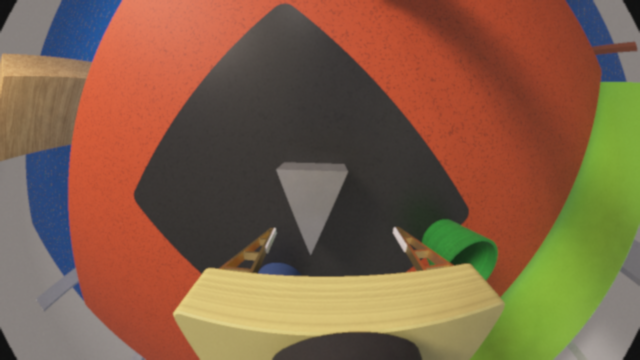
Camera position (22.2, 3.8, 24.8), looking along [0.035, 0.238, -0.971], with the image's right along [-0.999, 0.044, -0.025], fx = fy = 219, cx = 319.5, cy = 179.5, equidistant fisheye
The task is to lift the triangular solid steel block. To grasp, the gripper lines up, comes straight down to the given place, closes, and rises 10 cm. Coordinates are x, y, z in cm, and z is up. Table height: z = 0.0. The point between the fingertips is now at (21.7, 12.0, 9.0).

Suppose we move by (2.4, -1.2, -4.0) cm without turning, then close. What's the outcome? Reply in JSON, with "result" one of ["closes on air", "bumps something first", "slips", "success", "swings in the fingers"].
{"result": "closes on air"}

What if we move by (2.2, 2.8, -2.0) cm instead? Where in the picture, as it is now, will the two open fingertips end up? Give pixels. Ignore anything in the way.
(261, 246) and (362, 248)

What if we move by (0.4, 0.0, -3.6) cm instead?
(279, 214) and (378, 213)

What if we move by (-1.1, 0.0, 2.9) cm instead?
(283, 249) and (418, 246)

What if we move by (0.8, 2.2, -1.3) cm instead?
(273, 245) and (379, 245)
